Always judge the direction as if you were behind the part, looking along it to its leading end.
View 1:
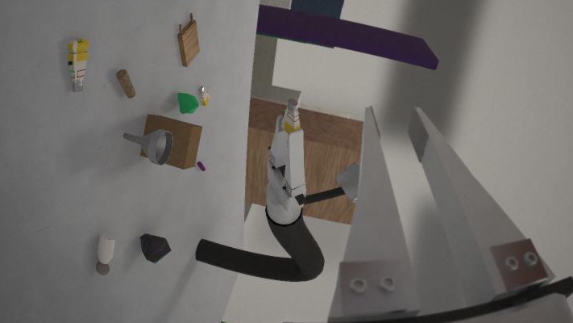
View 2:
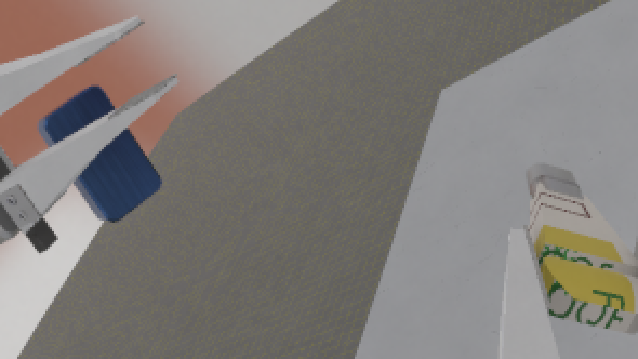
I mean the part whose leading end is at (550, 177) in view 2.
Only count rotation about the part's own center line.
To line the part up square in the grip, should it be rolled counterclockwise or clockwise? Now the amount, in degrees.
Counterclockwise, 16 degrees
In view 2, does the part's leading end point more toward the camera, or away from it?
Away
